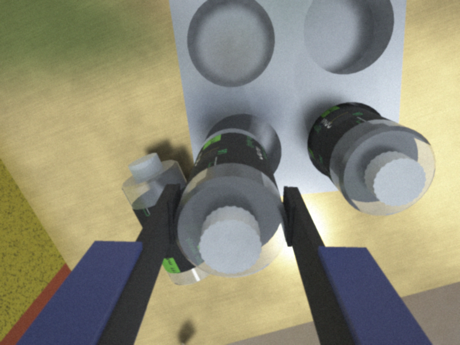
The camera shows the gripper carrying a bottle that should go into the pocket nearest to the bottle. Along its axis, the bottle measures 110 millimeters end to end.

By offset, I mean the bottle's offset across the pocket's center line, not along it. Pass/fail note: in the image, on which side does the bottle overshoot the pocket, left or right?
Left
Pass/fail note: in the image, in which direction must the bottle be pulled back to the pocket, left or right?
Right
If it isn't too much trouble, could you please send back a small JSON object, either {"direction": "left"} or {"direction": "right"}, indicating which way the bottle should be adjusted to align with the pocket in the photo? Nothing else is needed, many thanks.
{"direction": "right"}
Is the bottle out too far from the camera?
Yes
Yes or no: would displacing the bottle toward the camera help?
Yes
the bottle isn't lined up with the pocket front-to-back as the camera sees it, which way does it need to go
forward, toward the camera
